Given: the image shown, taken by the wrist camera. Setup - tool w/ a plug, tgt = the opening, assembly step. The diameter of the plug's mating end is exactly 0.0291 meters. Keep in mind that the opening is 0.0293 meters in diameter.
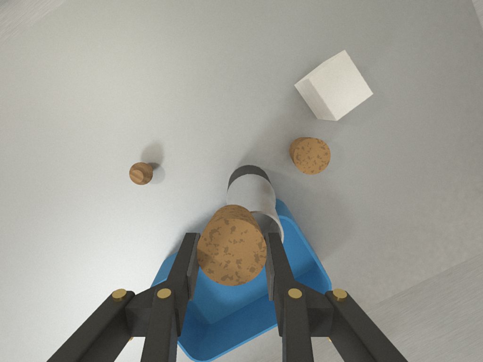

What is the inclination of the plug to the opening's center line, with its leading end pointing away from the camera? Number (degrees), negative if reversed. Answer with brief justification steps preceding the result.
Leading end at (233, 226)
30 mm back along its center line: (232, 245)
If it were straight, that would be at (231, 250)
The difference has a component of 5.0 px nearer to the camera
At about 1.98 px/mm, that's 5.0 / 1.98 = 2.5 mm
Its back end leans asin(2.5 / 30) = 5° that way, so its leading end points further from the camera
=> 5
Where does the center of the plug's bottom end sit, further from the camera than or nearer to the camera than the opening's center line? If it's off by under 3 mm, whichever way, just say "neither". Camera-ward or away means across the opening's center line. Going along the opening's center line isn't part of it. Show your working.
Leading end at (233, 226), opening at (256, 237)
Gap along the axis ≈ 1.2 mm
Pushed straight in, it lands at (233, 226)
Its miss has a component of 12.2 px nearer to the camera
Scale that way ≈ 1.64 px/mm
Offset = 12.2 / 1.64 = 7.4 mm
=> Nearer
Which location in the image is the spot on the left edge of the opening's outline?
(230, 238)
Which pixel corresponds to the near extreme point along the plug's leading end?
(231, 204)
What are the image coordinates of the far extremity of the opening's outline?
(257, 260)
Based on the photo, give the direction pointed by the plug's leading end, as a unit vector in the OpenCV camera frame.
[-0.01, -0.15, 0.99]
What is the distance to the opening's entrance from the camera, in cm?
17.9 cm
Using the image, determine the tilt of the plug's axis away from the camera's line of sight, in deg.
16°
